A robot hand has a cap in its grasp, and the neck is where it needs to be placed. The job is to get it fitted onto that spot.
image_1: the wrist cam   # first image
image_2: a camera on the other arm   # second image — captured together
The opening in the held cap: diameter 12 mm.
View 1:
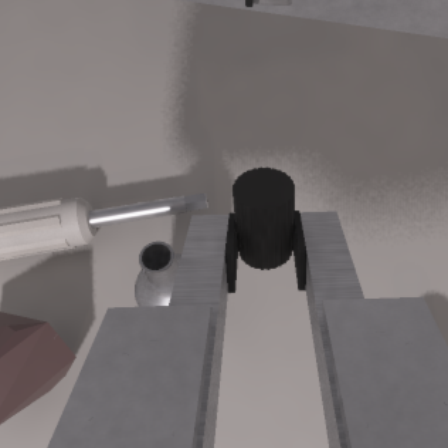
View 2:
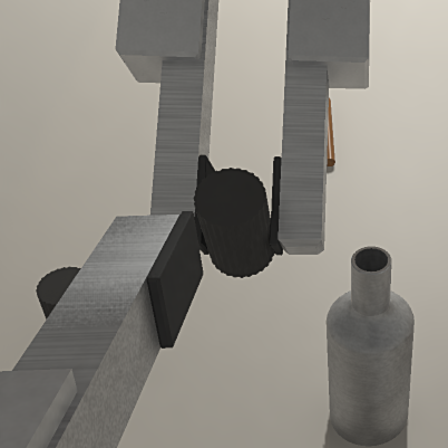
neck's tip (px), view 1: x=156, y=256
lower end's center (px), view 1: x=265, y=248
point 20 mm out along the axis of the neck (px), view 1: x=141, y=225
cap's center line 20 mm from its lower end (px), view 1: x=264, y=200
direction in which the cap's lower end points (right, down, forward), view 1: [0.00, 0.69, 0.72]
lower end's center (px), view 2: x=242, y=249
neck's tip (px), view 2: x=371, y=259
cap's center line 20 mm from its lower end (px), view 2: x=232, y=207
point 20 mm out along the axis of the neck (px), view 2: x=372, y=203
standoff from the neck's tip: 3.3 mm
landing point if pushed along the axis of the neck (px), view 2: x=243, y=258
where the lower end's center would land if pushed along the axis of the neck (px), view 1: x=265, y=252
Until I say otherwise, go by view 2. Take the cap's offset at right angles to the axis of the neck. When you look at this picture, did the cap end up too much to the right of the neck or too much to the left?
left
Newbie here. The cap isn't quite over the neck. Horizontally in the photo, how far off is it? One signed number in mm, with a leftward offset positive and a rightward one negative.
+33.6 mm
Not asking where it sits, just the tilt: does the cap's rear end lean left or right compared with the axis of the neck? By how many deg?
left, 2 degrees
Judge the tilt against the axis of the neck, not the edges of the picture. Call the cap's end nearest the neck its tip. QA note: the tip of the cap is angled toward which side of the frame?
Right
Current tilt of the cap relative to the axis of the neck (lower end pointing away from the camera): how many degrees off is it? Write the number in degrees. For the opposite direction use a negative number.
+15
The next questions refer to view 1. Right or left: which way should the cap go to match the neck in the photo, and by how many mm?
Left, 32.7 mm
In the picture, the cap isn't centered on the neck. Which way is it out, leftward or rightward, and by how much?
Rightward, 32.7 mm
